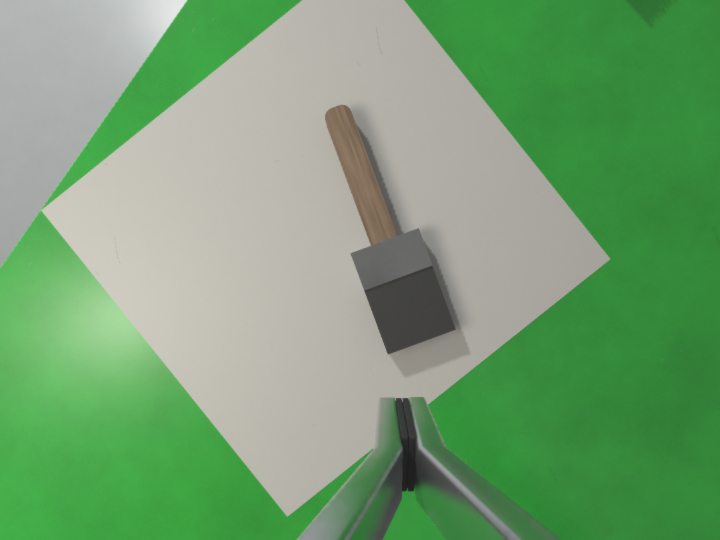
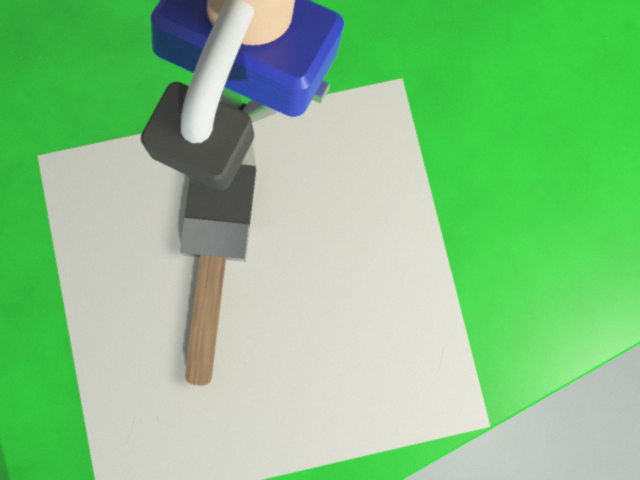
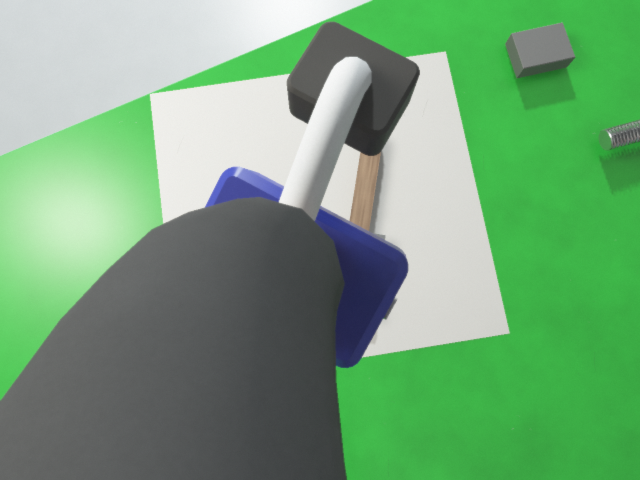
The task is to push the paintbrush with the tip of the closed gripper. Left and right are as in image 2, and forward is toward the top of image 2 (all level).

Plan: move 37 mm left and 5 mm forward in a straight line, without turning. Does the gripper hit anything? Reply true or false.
false
